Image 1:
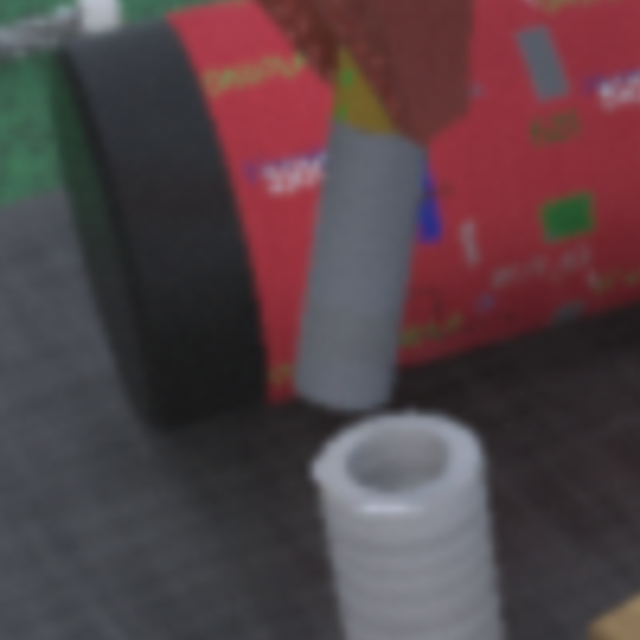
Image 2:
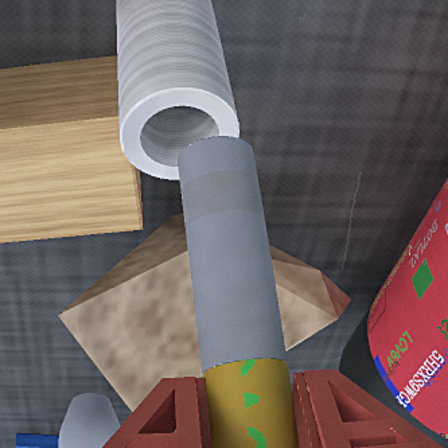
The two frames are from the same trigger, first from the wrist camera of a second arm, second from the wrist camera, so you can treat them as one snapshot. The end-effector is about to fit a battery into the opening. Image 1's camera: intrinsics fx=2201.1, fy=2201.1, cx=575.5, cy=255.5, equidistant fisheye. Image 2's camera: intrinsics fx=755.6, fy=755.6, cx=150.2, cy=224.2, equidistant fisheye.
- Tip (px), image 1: (341, 391)
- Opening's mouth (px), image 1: (398, 459)
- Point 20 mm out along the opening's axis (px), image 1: (376, 302)
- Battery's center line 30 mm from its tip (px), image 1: (381, 124)
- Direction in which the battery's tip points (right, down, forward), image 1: [-0.17, 0.93, 0.31]
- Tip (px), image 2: (214, 154)
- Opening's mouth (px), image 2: (179, 137)
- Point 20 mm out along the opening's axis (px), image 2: (191, 236)
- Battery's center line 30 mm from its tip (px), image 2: (244, 367)
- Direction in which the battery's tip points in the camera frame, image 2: [-0.09, -0.90, 0.42]
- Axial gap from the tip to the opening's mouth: 8 mm
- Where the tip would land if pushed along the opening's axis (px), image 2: (208, 117)
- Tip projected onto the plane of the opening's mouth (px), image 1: (350, 454)
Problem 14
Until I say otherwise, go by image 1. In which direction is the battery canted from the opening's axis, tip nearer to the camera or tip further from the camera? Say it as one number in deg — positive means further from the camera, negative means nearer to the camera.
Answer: -10
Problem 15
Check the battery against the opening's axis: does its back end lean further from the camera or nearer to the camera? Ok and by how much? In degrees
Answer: Further, 10 degrees
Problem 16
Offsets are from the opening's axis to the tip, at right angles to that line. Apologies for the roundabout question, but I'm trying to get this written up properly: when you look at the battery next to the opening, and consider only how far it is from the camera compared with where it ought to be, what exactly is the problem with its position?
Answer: It's too far from the camera
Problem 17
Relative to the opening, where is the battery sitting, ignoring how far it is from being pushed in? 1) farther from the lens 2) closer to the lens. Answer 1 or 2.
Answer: 1
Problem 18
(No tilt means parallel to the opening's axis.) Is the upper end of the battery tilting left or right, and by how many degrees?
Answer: Right, 16 degrees
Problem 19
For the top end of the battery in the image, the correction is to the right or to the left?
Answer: left
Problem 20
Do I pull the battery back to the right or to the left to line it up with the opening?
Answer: right
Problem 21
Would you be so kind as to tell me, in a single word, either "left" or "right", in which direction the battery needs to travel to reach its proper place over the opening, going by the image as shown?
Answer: right
